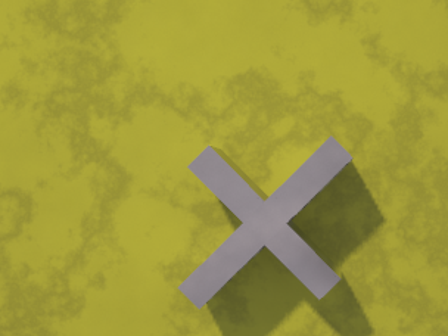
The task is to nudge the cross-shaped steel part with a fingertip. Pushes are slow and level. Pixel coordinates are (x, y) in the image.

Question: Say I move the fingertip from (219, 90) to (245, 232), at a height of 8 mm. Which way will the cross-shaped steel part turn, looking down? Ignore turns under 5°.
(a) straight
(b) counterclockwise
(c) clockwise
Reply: b
